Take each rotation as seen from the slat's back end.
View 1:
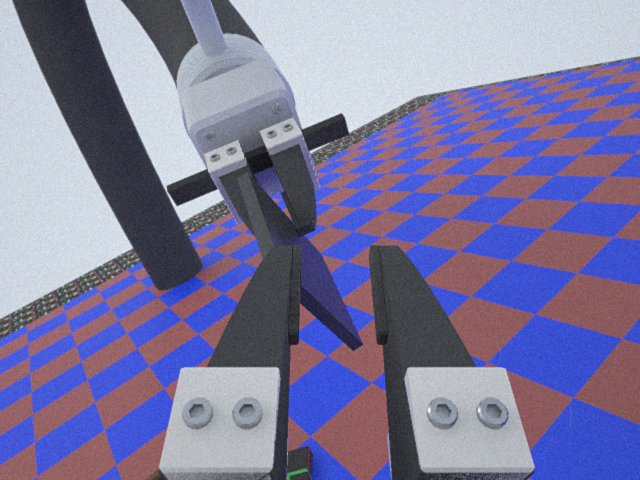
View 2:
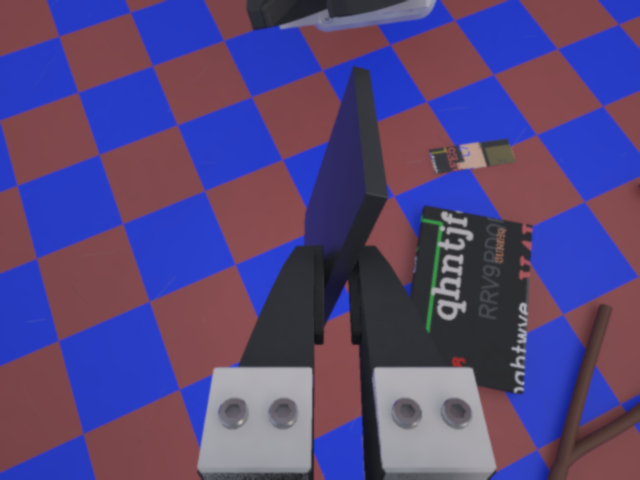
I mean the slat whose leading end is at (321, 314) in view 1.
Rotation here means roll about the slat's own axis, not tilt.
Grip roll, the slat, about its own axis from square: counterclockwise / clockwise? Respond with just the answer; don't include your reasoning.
clockwise

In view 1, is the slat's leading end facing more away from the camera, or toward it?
toward

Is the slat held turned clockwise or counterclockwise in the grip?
clockwise
